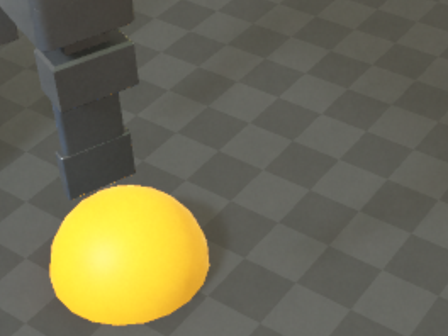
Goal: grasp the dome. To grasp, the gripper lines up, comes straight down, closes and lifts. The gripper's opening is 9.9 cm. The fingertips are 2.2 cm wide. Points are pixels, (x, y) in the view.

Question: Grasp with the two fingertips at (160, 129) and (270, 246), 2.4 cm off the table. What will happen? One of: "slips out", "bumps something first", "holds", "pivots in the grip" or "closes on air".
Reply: closes on air
